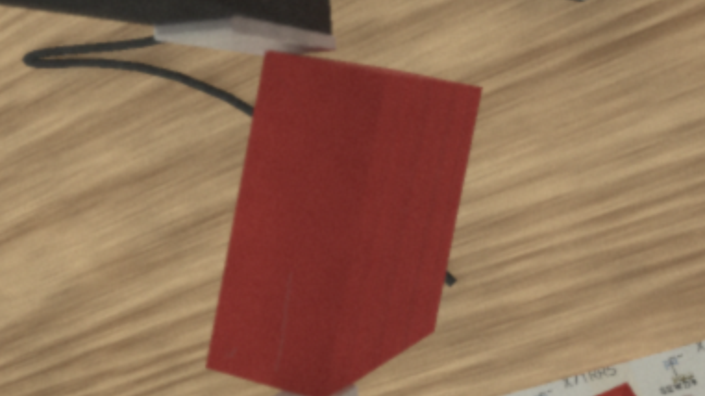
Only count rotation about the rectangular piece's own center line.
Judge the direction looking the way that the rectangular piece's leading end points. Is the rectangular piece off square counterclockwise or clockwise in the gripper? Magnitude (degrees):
Clockwise, 15.5 degrees

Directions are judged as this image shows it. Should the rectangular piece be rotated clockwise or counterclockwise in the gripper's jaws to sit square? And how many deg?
Counterclockwise, 15.5 degrees

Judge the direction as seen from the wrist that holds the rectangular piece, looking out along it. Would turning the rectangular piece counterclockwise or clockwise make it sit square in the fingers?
Counterclockwise
